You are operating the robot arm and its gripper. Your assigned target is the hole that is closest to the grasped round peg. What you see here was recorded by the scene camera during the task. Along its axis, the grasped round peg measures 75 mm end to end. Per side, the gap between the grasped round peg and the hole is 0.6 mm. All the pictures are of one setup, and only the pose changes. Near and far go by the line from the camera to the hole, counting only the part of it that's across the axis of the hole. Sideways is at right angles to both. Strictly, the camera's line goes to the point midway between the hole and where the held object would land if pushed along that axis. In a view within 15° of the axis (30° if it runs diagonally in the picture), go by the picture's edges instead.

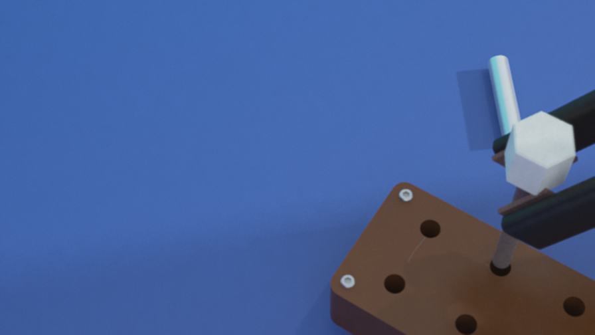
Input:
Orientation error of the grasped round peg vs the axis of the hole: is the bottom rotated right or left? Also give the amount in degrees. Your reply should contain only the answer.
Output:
0°
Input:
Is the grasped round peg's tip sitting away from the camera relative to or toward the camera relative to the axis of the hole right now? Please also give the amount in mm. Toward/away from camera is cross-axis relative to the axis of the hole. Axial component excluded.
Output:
away, 1 mm
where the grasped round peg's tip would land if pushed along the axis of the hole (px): (500, 263)
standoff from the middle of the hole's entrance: 2 mm

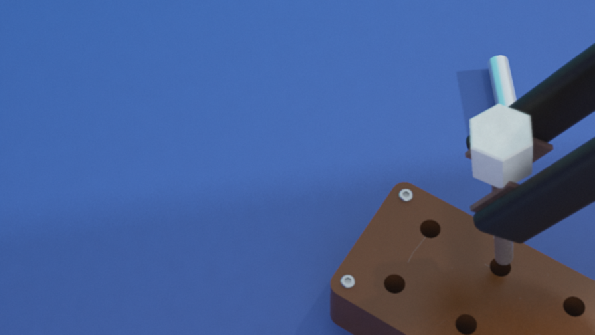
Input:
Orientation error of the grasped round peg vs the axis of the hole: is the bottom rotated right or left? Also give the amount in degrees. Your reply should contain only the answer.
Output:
right, 9°
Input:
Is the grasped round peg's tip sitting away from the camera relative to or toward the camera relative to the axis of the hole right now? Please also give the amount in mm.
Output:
0 mm
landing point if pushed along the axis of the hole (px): (500, 266)
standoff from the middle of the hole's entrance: 8 mm

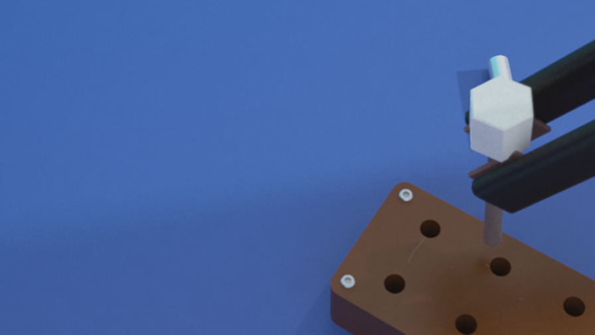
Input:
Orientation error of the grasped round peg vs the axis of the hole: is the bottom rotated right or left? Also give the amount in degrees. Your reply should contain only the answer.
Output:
right, 7°
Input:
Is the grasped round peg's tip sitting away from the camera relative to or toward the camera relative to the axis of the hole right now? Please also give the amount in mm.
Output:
away, 4 mm
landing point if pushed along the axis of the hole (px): (487, 252)
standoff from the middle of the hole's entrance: 10 mm
